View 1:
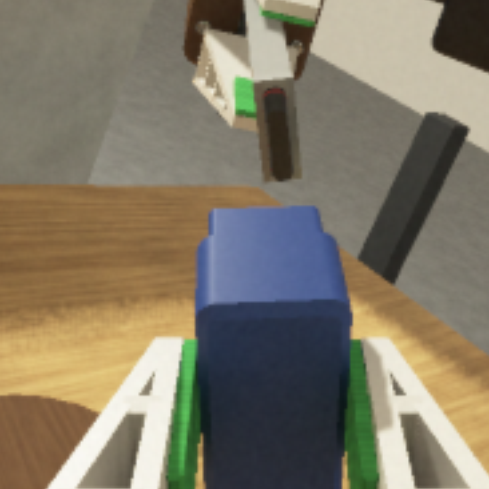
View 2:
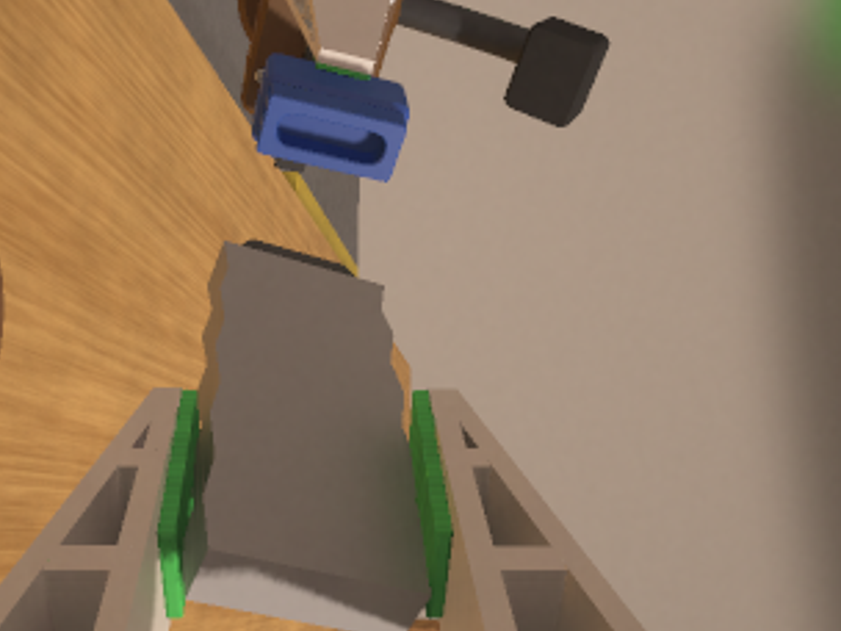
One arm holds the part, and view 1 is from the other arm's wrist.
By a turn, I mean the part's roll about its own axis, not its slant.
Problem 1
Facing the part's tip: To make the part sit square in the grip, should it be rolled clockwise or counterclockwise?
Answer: Clockwise
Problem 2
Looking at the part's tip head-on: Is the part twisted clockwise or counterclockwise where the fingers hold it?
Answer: Counterclockwise
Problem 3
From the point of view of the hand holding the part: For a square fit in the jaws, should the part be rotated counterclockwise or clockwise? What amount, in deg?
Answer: Counterclockwise, 20°
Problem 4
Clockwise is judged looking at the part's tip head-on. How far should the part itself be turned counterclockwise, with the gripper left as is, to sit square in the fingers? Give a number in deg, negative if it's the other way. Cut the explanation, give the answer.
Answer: -20
